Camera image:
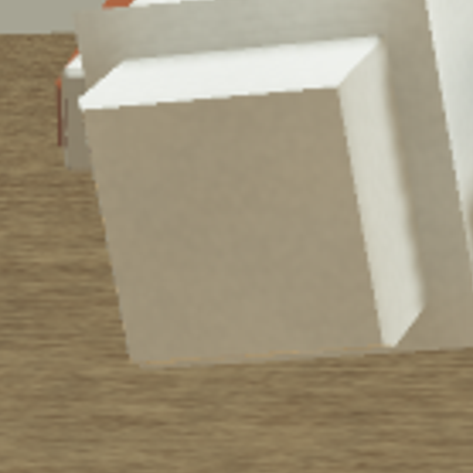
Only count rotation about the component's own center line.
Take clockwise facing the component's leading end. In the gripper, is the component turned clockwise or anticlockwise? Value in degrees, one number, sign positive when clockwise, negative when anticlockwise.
-9
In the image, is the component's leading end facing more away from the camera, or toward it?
toward
